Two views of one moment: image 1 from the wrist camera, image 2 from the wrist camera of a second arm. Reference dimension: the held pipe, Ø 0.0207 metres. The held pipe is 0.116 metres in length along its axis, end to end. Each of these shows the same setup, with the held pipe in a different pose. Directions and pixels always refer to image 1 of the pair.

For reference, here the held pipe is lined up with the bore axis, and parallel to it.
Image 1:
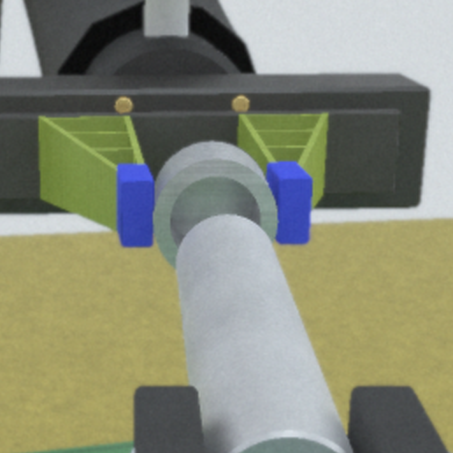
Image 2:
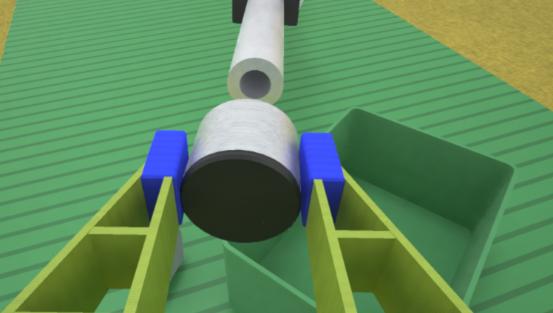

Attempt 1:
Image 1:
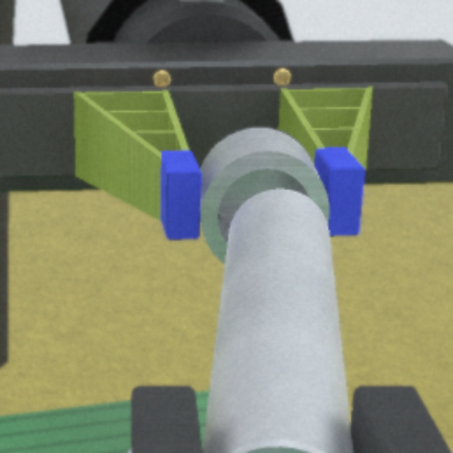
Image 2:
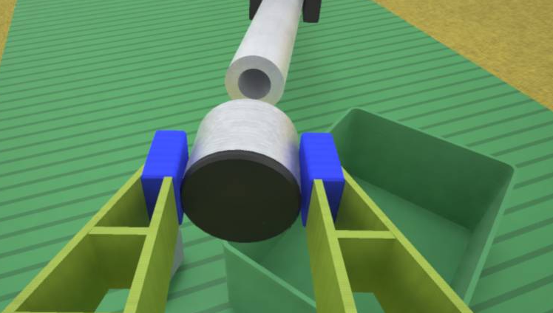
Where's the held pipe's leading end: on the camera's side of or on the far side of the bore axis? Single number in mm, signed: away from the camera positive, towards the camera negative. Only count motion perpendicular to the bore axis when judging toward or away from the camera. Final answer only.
-4
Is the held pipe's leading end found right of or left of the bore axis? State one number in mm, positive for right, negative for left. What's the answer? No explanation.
+1
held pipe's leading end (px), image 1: [278, 238]
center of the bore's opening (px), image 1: [264, 215]
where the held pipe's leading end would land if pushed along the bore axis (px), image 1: [265, 198]
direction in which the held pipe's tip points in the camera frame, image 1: [0.10, -0.47, 0.88]

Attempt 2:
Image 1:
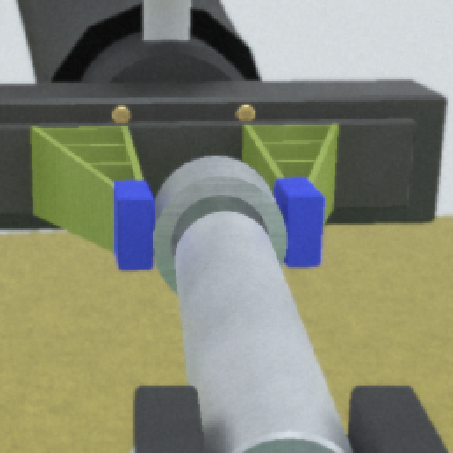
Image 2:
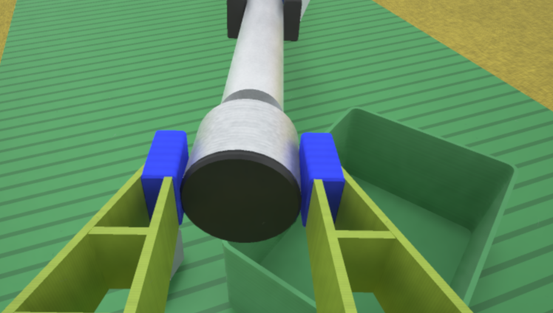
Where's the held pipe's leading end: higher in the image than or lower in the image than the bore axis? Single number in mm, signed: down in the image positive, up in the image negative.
0
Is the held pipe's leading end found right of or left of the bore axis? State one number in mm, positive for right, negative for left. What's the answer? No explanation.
0
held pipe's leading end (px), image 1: [224, 261]
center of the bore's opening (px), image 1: [220, 244]
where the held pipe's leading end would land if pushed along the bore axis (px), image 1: [220, 244]
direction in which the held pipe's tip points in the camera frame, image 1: [0.00, -0.43, 0.90]
